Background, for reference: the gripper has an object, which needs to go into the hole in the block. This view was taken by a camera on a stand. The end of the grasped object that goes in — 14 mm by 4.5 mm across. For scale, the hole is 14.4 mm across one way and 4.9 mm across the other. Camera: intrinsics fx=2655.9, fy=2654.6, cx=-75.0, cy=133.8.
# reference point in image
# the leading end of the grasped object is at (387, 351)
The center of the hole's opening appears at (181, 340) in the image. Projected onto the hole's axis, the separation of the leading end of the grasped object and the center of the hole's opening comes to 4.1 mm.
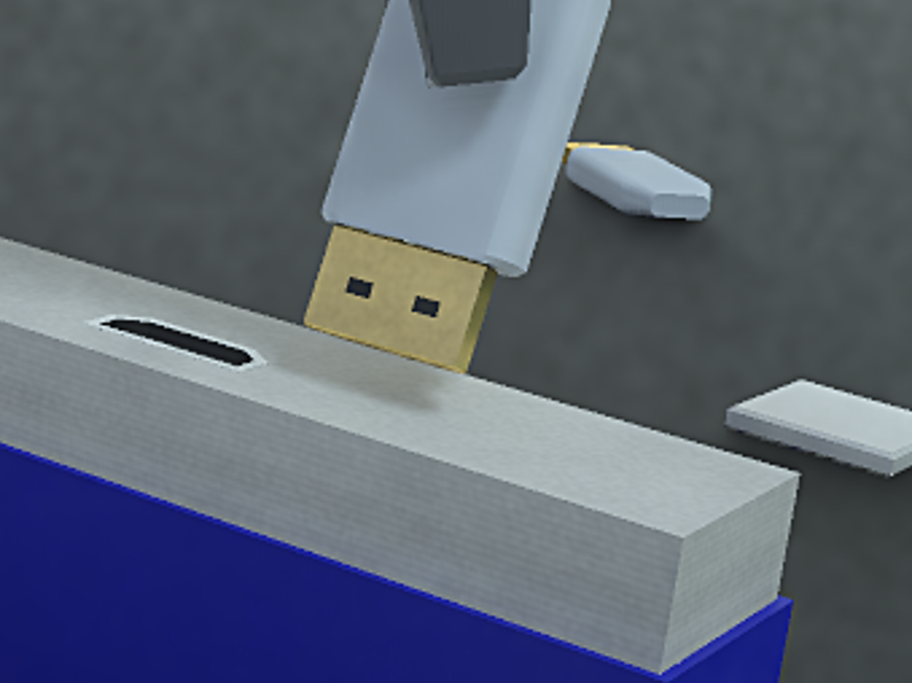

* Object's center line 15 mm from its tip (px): (441, 180)
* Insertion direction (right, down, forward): [-0.11, 0.97, 0.21]
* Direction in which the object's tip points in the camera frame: [-0.32, 0.95, -0.08]
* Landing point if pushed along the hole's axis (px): (380, 398)
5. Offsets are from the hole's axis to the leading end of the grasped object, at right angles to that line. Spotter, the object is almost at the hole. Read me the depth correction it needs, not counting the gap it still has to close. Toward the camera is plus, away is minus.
-8.4 mm
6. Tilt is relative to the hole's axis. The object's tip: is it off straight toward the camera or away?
Toward, by 18°.
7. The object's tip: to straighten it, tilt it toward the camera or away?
Away, by 18°.
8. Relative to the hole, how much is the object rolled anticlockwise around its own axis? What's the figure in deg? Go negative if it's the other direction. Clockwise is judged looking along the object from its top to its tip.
2
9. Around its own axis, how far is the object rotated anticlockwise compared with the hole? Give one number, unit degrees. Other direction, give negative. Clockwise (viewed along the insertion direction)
2
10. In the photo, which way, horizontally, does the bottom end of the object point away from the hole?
Left
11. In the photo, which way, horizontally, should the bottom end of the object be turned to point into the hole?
Right
